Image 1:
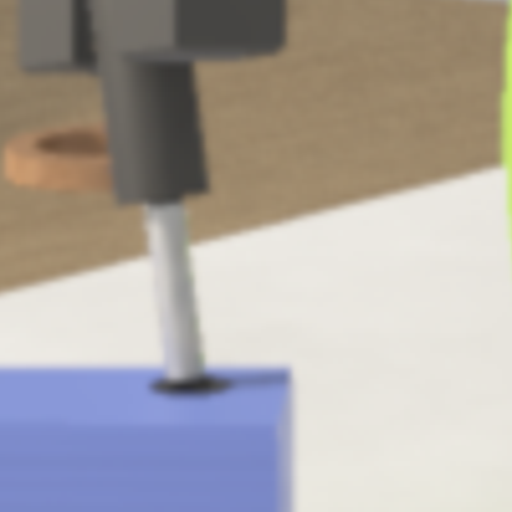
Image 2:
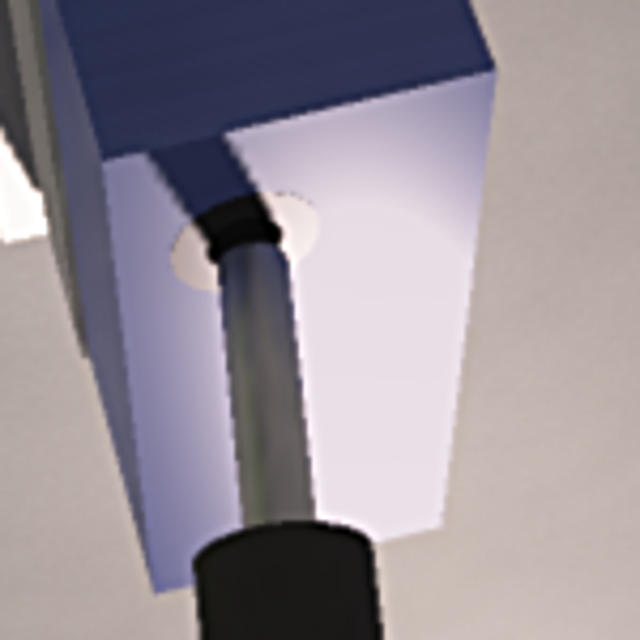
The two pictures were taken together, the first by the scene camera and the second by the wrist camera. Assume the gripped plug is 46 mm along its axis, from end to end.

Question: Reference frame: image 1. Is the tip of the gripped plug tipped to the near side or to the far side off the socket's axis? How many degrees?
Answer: near side, 10°

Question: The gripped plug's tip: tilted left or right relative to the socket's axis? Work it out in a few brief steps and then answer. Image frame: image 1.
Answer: Tip at x=186, y=381
30 mm back along its center line: x=148, y=79
If it were straight, that would be at x=181, y=81
The difference has a component of 33.5 px left
At about 10.11 px/mm, that's 33.5 / 10.11 = 3.3 mm
Its back end leans asin(3.3 / 30) = 6° that way, so its tip points right
Final answer: right

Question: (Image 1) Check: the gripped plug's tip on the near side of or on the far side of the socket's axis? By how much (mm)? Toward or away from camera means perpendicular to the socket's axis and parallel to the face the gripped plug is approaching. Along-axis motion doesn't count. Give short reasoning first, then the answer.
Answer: Image 1: tip at x=186, y=381, socket at x=191, y=385
Image 2: tip at x=251, y=252, socket at x=244, y=242
Let g be the gap along the axis, d the offset away from image 1's camera, and s the offset to the right in image 1
s ≈ -0.5 mm
In image 1 it looks 0.4 mm out along the axis: 0.96 g + 0.26 d = 0.4
In image 2 it looks 0.2 mm across the axis (right is positive): -1.0 d + 0.06 s = 0.2
Solving: g = 0.5 mm, d = -0.2 mm
Final answer: near side, 0.2 mm

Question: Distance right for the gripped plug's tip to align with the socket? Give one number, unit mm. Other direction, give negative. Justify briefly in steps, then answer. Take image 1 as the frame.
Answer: Tip at x=186, y=381, socket at x=191, y=385
Gap along the axis ≈ 0.4 mm
Pushed straight in, it lands at x=186, y=386
Its miss has a component of 4.7 px left
Scale that way ≈ 10.11 px/mm
Offset = 4.7 / 10.11 = 0.5 mm
Final answer: 0.5
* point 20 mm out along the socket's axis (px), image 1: x=188, y=185
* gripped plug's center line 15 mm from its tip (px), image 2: x=277, y=503
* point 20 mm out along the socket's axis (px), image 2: x=341, y=550
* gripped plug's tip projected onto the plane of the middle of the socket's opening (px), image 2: x=249, y=246
